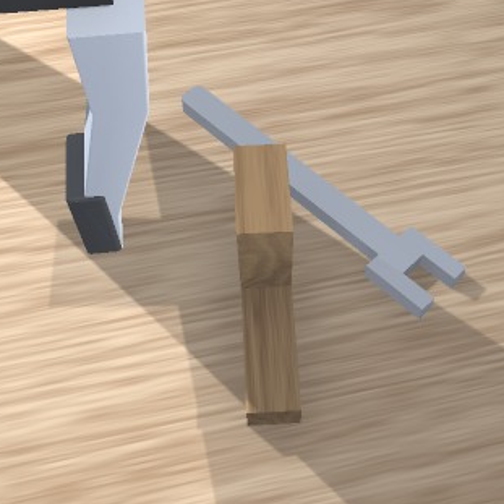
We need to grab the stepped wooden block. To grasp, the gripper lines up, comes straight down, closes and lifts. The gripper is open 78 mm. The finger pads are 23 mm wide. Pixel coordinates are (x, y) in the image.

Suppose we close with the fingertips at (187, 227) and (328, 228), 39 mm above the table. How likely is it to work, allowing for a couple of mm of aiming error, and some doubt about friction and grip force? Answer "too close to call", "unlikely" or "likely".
likely
